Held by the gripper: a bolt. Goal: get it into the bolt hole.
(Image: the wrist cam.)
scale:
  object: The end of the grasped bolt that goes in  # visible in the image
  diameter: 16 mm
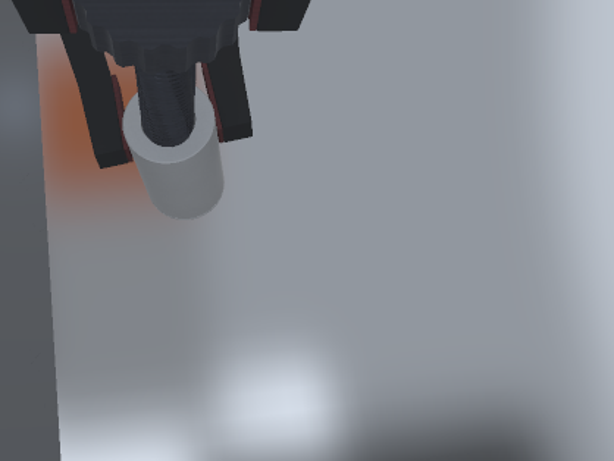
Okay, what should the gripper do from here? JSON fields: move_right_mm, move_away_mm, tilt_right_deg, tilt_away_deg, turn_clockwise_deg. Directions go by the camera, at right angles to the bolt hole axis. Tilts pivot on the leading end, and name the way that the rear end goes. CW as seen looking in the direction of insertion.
{"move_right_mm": 0.4, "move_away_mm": 1.9, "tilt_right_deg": -5, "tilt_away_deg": 4, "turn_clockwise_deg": 0}
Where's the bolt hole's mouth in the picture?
(168, 119)
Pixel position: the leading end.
(168, 123)
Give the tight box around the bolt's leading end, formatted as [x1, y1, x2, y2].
[144, 102, 191, 146]
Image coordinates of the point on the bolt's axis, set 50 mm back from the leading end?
(164, 47)
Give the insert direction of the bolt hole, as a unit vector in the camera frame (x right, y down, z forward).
[0.12, 0.43, 0.90]
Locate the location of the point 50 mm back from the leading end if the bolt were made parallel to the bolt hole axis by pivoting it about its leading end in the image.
(144, 39)
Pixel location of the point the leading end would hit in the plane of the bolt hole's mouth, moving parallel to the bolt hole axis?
(168, 125)
